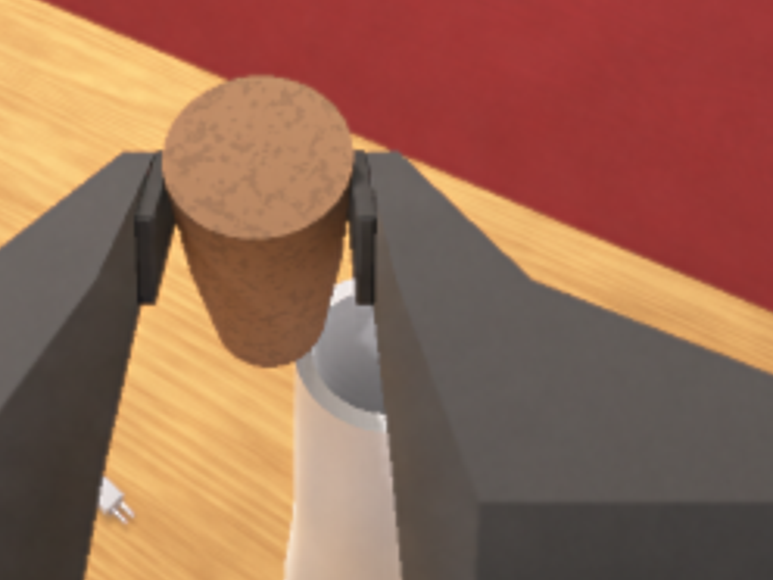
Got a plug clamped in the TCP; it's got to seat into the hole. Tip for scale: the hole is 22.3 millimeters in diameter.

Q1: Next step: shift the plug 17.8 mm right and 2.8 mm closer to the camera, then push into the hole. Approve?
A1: Not yet. Tilt the plug's upper end 13 degrees farther from the camera, pivoting on its tip. Then make that move, and push it straight in.
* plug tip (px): (270, 312)
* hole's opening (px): (383, 348)
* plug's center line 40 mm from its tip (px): (259, 173)
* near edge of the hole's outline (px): (385, 414)
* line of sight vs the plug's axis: 25 degrees
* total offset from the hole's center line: 18.0 mm
